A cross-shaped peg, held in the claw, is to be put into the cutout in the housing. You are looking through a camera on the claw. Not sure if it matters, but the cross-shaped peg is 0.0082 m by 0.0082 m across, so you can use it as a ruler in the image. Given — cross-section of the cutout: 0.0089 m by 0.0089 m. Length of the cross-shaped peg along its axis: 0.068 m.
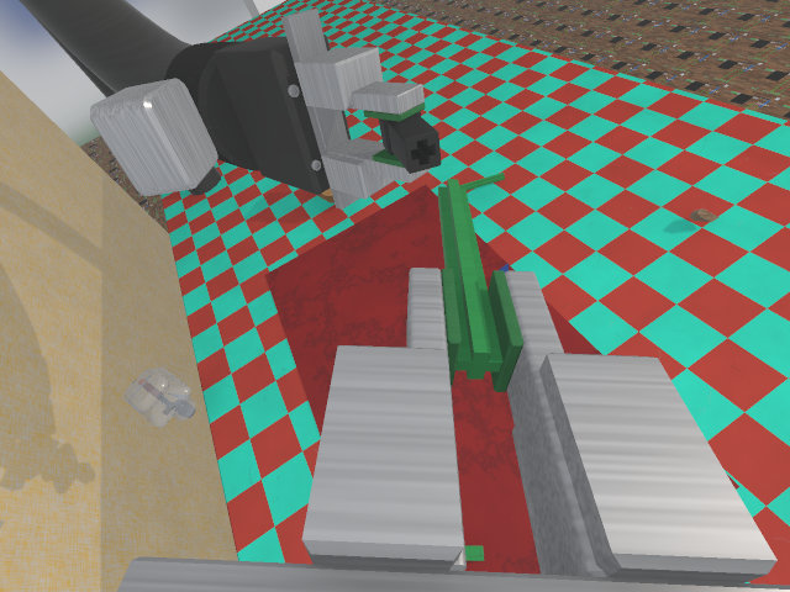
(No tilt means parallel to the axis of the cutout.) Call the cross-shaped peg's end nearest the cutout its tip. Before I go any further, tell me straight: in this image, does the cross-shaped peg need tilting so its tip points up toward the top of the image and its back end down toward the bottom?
No
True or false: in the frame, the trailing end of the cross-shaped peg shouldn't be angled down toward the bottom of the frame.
True
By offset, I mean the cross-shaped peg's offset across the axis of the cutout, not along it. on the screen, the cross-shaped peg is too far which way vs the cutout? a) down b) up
a
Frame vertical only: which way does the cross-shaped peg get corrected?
Toward the top
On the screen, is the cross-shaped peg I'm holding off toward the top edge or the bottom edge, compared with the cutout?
bottom
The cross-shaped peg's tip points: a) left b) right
b
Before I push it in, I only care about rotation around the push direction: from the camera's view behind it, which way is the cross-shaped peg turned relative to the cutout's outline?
Clockwise
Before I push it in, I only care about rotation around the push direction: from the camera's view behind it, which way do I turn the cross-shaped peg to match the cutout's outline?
Counterclockwise
